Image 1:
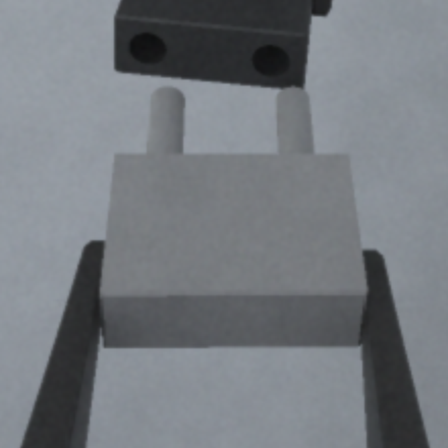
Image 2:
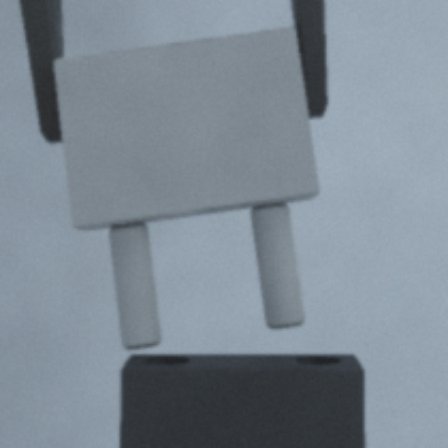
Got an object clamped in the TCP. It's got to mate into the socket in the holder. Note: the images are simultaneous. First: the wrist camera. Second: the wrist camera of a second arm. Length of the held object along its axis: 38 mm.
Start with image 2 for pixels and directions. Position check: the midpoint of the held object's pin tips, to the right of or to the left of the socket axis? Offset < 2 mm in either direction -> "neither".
left
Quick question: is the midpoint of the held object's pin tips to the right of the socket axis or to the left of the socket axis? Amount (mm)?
left, 3.5 mm
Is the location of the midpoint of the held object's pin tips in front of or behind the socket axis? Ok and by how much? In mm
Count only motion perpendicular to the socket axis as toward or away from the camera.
behind, 5.8 mm
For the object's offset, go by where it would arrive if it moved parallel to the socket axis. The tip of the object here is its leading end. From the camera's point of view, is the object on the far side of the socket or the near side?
The far side
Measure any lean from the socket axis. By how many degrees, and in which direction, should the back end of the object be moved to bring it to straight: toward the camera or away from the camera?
5°, toward the camera
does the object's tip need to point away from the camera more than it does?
yes
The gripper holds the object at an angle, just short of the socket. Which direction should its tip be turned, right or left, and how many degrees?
Left, 8 degrees
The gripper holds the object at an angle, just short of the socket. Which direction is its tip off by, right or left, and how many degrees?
Right, 8 degrees
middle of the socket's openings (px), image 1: (209, 54)
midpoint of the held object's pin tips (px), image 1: (230, 96)
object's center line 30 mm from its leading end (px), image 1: (232, 267)
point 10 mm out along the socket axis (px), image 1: (198, 97)
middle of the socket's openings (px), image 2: (242, 360)
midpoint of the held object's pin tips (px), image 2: (214, 337)
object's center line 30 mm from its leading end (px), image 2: (184, 105)
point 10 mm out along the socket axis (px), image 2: (242, 277)
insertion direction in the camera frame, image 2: [0.00, 1.00, -0.09]
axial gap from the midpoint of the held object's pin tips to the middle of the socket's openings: 1.9 mm
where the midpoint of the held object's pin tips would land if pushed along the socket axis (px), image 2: (214, 352)
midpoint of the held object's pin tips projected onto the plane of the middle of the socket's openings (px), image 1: (231, 88)
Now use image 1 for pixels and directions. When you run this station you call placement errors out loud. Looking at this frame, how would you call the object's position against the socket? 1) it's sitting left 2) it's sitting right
2
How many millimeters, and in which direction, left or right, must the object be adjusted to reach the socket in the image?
4.3 mm, left
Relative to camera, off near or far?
Far
